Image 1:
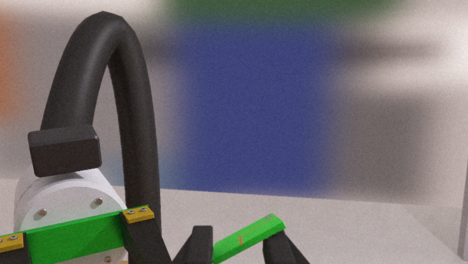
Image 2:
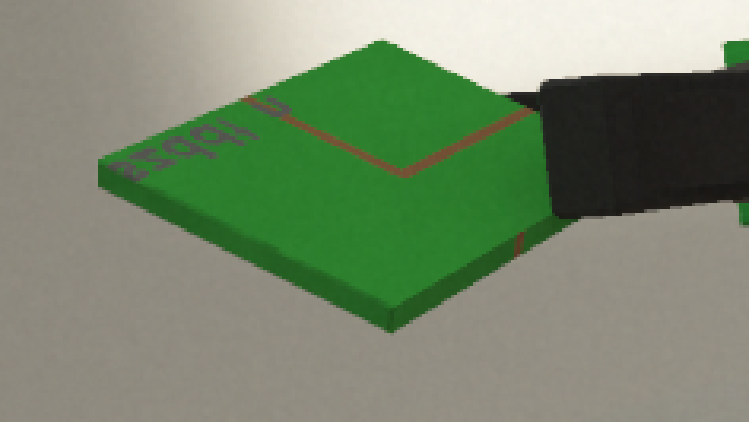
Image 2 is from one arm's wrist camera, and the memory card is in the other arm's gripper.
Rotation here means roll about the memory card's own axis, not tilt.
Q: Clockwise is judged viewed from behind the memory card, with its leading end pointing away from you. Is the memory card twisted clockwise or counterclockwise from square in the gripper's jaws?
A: counterclockwise

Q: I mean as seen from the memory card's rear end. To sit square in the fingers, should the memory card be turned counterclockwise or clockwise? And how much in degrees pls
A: 28 degrees clockwise
